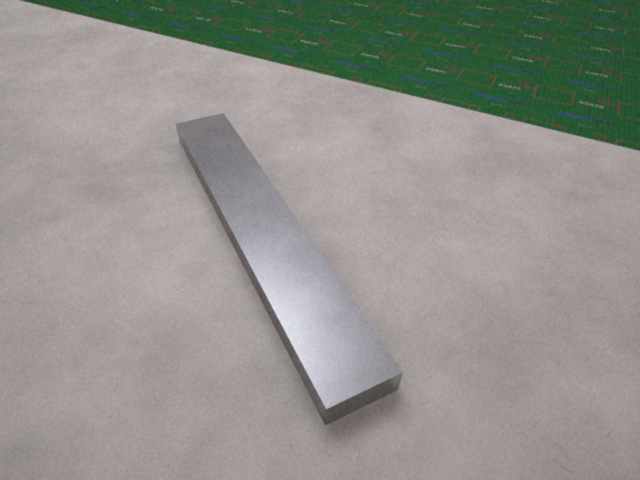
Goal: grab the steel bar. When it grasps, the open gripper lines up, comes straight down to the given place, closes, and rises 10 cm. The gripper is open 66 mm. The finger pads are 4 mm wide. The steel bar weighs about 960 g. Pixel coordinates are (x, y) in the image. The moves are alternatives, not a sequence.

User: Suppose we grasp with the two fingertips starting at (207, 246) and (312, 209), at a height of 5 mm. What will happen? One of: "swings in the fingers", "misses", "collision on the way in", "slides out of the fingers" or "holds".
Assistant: holds

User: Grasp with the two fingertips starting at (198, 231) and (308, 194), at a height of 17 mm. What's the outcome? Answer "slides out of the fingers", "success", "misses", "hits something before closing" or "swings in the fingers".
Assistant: misses

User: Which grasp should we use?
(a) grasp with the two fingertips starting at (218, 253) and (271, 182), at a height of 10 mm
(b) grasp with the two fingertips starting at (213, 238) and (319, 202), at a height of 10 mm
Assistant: (b)

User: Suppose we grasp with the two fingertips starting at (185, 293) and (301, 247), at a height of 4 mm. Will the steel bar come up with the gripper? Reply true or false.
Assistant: false

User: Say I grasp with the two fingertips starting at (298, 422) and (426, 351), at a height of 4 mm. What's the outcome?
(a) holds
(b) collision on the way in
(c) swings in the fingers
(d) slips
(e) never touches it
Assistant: c

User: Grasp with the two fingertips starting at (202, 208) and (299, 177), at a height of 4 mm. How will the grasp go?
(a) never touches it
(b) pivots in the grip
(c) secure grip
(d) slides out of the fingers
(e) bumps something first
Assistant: b
